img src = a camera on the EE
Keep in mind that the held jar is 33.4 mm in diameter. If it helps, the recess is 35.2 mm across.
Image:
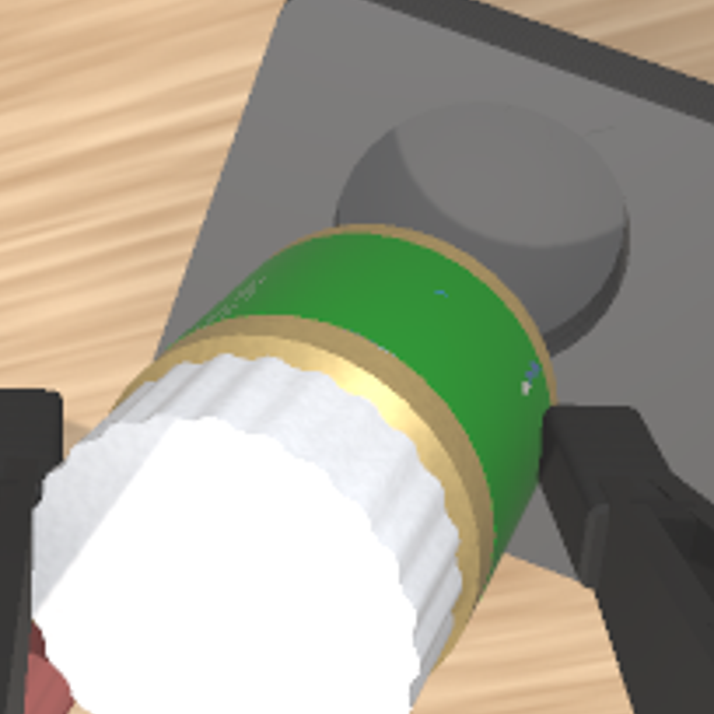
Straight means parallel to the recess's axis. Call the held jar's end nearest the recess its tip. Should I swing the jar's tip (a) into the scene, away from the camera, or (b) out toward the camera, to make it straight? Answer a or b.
b
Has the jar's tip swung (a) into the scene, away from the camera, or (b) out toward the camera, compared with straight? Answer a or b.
a
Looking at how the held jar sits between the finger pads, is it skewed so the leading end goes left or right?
Right
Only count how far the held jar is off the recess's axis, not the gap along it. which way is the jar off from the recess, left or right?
left
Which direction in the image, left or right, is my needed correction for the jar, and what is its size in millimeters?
Right, 9 mm
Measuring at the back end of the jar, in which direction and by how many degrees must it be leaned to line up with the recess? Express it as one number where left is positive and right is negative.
-14°
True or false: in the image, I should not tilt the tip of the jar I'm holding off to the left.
False
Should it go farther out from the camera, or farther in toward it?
Farther out from the camera, 1 mm.
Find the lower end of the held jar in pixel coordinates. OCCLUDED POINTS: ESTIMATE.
[389, 380]
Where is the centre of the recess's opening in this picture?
[479, 241]
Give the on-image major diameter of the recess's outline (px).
297
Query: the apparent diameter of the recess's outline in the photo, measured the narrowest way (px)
269
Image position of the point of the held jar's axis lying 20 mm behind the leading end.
[322, 466]
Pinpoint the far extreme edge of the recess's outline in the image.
[472, 372]
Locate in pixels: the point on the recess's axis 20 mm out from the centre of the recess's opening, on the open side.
[480, 305]
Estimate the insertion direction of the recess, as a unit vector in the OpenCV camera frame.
[0.21, -0.32, 0.93]
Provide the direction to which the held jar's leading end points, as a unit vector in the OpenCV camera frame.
[0.44, -0.27, 0.86]
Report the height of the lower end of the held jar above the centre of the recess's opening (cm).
4.4
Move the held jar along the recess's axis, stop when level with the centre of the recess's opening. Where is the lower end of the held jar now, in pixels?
[404, 226]
